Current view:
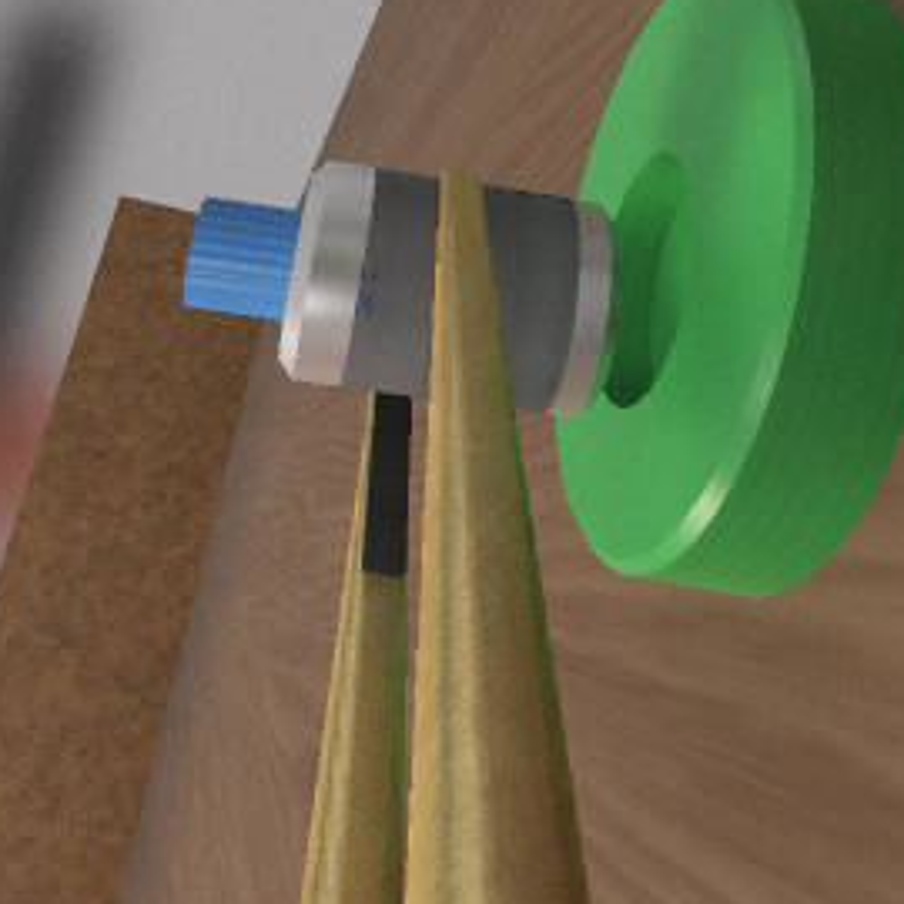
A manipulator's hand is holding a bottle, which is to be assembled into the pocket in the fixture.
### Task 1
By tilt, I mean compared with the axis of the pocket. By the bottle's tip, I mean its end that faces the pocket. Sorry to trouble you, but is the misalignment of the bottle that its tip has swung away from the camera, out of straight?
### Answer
No

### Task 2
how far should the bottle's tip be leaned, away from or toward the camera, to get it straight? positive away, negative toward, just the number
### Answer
+4°

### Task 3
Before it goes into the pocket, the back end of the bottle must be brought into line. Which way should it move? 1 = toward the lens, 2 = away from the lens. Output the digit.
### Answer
1

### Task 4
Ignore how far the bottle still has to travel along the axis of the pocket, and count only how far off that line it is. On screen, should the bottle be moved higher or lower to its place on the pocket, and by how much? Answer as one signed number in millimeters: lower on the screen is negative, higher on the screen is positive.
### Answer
+5.2 mm

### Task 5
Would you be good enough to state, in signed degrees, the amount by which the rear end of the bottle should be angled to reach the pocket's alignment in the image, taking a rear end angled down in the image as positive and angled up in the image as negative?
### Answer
-4°

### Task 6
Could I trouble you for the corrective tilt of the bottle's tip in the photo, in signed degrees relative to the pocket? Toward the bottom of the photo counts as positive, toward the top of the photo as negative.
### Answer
+4°

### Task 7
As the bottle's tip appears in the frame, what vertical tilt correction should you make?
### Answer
Tip tilted down

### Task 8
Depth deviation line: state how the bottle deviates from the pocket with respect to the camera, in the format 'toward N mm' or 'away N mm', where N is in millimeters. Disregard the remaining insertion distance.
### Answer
toward 3.5 mm

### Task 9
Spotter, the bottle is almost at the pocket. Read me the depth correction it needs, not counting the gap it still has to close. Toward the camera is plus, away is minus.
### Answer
-3.5 mm
